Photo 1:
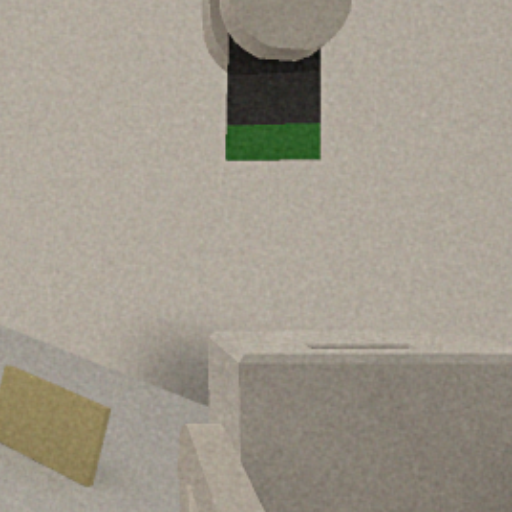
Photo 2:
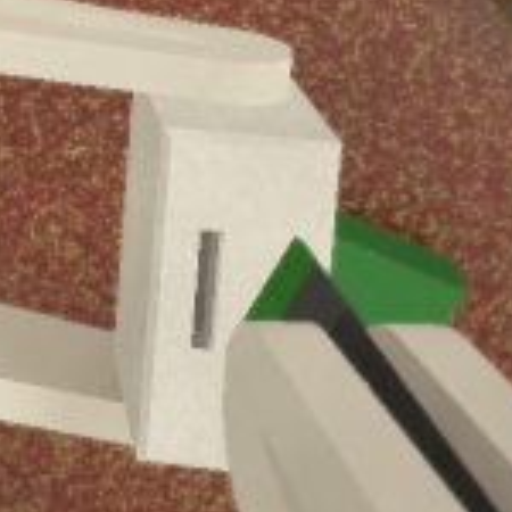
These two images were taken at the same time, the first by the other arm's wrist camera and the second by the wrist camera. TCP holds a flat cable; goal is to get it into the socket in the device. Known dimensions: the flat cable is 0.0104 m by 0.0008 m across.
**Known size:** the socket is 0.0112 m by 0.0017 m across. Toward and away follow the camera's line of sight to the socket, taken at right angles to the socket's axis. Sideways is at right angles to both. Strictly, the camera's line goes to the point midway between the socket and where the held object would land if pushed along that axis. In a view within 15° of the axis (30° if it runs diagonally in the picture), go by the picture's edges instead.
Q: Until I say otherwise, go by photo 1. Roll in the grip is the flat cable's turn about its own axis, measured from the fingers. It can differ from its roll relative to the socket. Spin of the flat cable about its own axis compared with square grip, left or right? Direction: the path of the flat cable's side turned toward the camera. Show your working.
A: Across its tip, its midline runs from (226, 160) to (320, 159)
Square in the fingers, that would run from (226, 156) to (317, 163)
So it's rolled about 26° left
Final answer: Left
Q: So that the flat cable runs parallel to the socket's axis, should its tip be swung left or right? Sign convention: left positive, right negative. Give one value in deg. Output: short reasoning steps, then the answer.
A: Tip at (272, 160)
10 mm back along its center line: (273, 74)
If it were straight, that would be at (270, 71)
The difference has a component of 2.1 px right
At about 9.07 px/mm, that's 2.1 / 9.07 = 0.2 mm
Its tail end leans asin(0.2 / 10) = 1° that way, so its tip points left
Final answer: -1
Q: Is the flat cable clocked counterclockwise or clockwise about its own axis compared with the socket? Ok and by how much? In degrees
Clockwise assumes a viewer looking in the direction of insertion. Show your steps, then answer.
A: Across its tip, its midline runs from (226, 160) to (320, 159)
Matched to the socket, that would run from (226, 156) to (318, 163)
So it's rolled about 25° clockwise
Final answer: 25° clockwise
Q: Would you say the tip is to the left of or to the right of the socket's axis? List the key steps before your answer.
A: Tip at (272, 160), socket at (361, 346)
Gap along the axis ≈ 20.6 mm
Pushed straight in, it lands at (275, 346)
Its miss has a component of 85.6 px left
Scale that way ≈ 9.56 px/mm
Offset = 85.6 / 9.56 = 9.0 mm
Final answer: Left
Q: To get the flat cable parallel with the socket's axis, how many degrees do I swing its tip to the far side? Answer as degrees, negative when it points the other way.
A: 8
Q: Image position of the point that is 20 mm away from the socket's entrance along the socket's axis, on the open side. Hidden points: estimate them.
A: (356, 165)
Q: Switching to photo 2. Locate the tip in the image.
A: (263, 295)
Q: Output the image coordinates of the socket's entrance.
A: (205, 291)
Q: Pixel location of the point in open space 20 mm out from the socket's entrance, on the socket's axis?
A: (249, 408)
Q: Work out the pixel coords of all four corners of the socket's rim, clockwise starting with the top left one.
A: (200, 231), (220, 233), (210, 351), (191, 349)
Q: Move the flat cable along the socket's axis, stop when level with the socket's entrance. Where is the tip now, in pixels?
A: (215, 192)
